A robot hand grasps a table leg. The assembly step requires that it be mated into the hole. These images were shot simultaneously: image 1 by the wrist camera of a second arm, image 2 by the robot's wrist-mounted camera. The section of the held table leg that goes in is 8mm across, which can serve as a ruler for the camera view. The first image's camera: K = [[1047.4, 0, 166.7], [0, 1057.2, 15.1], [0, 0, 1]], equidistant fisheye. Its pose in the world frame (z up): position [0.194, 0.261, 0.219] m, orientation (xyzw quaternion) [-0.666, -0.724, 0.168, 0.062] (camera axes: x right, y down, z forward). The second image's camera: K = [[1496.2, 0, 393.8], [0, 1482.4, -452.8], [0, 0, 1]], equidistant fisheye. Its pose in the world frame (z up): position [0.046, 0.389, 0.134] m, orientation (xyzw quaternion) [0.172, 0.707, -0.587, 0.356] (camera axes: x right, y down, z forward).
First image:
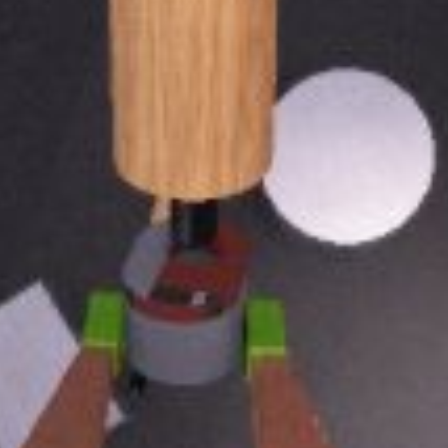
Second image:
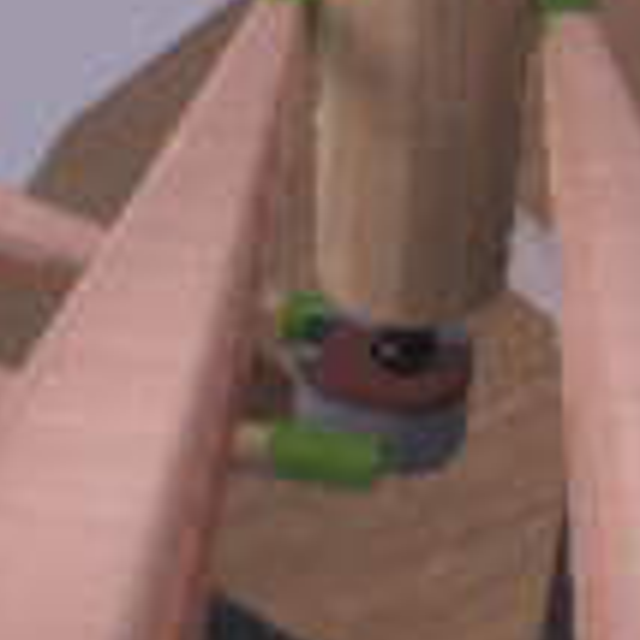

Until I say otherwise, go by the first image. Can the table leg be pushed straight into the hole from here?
Yes. It's lined up and straight, so guide it straight in.
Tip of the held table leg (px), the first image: (193, 236)
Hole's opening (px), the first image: (193, 247)
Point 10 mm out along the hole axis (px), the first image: (193, 198)
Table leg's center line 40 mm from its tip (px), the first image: (193, 16)
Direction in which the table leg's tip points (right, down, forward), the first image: [0.01, 0.92, 0.40]
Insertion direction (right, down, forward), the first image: [0.01, 0.92, 0.40]
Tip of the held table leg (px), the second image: (408, 342)
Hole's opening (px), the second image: (407, 353)
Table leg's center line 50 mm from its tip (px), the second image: (423, 59)
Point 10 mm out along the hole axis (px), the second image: (410, 304)
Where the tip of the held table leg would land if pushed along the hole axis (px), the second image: (408, 352)
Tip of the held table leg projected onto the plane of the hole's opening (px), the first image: (193, 247)
